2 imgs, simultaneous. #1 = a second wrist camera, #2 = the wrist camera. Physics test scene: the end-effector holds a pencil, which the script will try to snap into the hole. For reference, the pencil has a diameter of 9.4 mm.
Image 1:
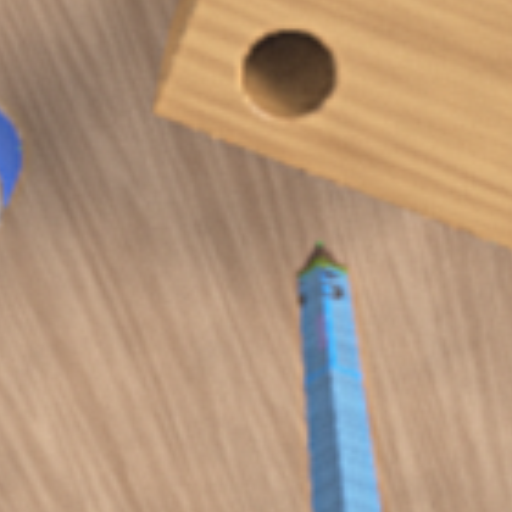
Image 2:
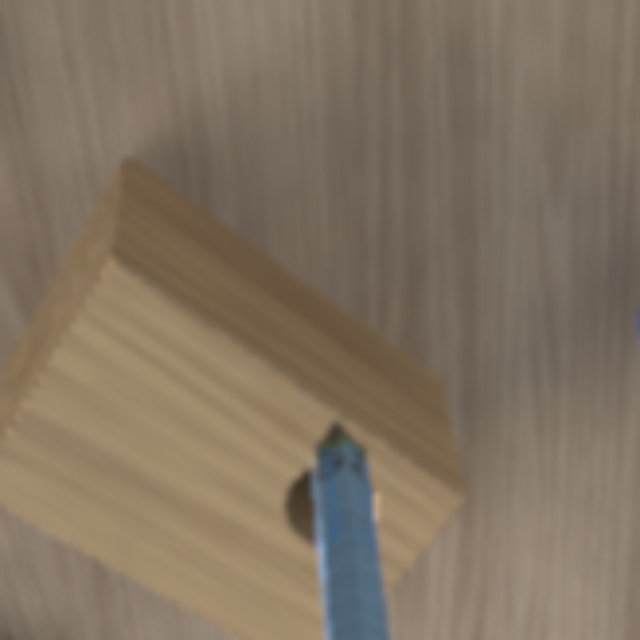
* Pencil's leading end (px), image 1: [319, 243]
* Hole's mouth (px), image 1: [288, 76]
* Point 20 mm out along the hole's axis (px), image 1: [291, 119]
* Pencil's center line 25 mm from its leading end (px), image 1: [327, 321]
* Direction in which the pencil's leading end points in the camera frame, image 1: [0.00, -0.49, 0.87]
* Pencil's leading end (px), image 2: [335, 422]
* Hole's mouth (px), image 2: [331, 508]
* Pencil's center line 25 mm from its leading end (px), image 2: [343, 498]
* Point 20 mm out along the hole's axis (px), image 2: [336, 565]
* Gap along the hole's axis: 17.0 mm
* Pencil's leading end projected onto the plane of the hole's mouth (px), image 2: [331, 377]
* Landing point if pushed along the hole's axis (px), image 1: [314, 199]
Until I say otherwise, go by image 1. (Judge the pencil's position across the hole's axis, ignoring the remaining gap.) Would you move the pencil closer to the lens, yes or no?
Yes
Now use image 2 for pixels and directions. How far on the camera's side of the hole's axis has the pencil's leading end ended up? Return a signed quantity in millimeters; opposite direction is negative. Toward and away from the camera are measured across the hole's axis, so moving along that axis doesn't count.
+25.0
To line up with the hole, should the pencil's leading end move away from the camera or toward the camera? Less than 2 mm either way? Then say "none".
Away
